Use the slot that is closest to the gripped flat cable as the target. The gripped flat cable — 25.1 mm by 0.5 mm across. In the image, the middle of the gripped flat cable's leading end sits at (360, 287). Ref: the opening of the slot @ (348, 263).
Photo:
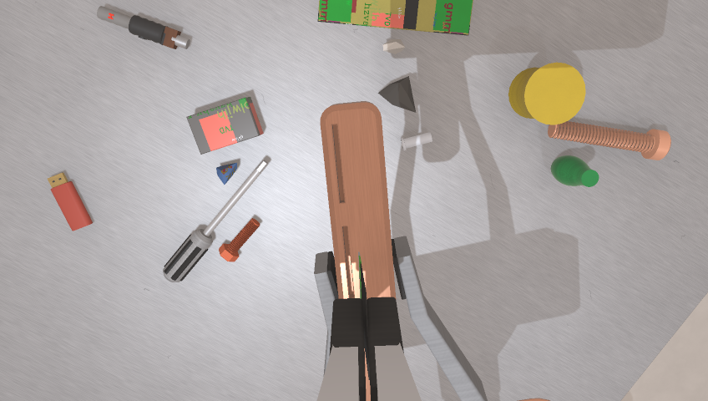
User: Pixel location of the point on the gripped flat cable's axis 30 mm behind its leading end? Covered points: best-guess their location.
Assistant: (366, 329)
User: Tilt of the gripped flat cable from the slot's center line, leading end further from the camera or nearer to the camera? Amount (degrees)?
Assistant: further, 1 degree
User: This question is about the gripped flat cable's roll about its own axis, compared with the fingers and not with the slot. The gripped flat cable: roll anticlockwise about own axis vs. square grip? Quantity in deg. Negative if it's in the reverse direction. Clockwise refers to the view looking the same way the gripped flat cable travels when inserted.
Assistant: 0
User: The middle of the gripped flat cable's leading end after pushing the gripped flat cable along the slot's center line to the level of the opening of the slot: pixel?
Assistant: (360, 279)
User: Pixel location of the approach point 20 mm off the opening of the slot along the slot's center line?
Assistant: (346, 285)
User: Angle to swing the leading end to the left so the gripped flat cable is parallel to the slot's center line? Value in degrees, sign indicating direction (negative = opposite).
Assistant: -3
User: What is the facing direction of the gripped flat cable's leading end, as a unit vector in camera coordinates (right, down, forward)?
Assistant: [-0.04, -0.21, 0.98]
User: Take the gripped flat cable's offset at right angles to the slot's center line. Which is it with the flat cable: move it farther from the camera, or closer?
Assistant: Move it closer to the camera, 5.7 mm.
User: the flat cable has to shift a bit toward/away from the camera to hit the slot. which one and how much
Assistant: toward, 5.7 mm
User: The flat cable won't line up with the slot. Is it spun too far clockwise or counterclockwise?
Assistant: It's spun 3° too far clockwise.
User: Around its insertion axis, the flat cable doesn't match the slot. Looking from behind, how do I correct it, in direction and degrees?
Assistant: Counter-clockwise by 3°
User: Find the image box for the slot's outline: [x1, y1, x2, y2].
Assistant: [342, 226, 354, 298]
